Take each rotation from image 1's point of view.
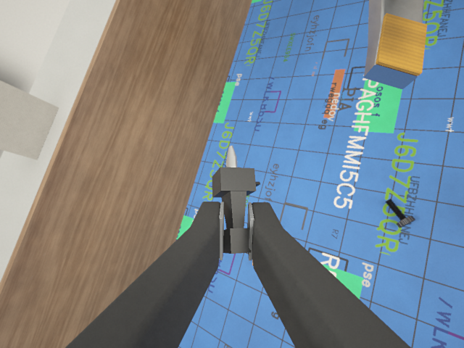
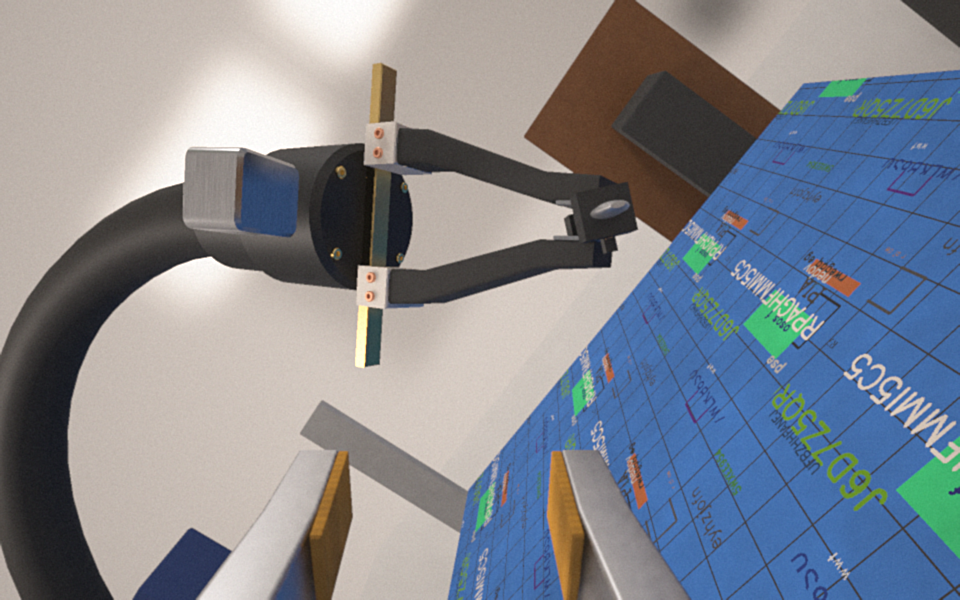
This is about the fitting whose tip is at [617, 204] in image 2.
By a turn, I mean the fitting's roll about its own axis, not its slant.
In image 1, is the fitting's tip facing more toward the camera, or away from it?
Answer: away
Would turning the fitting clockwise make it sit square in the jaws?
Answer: no
